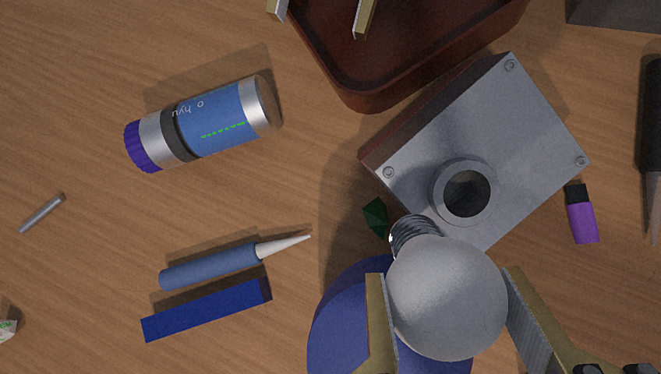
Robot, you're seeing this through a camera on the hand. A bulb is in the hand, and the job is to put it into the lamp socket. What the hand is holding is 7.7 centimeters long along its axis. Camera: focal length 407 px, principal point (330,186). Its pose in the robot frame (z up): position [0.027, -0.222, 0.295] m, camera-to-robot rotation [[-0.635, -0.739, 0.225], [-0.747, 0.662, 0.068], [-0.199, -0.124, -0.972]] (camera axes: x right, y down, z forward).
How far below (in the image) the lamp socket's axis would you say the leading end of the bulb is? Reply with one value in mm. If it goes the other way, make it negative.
17.4

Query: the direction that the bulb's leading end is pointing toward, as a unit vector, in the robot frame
[0.44, -0.13, -0.89]

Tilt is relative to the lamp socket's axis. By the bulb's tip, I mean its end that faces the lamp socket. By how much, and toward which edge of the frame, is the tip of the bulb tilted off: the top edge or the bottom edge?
6.0° toward the top edge

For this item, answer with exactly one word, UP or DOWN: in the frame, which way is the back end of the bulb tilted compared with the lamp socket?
DOWN

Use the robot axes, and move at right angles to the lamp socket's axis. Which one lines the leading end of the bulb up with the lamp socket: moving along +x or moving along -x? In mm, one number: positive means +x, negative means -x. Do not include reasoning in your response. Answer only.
-8.5

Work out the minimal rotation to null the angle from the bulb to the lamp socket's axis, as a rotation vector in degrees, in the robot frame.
[7, 2, 3]

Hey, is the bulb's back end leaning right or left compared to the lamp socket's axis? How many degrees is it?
4.3° left

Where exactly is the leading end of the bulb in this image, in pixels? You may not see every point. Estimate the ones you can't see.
(413,236)

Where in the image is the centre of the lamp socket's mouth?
(467,194)

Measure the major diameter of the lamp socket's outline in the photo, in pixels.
50

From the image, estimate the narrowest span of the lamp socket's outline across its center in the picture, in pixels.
45

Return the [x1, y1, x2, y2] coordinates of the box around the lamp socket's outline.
[443, 170, 490, 217]

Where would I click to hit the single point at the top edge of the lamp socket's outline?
(468,169)

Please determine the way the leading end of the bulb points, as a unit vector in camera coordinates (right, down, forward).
[-0.01, -0.30, 0.95]

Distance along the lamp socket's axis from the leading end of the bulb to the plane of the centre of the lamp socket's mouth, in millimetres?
17.1 mm

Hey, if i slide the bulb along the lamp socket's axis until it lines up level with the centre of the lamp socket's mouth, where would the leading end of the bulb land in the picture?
(404,226)

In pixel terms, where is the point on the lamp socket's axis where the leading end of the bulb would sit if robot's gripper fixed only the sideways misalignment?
(481,201)

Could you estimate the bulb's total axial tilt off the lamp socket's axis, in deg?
7.4
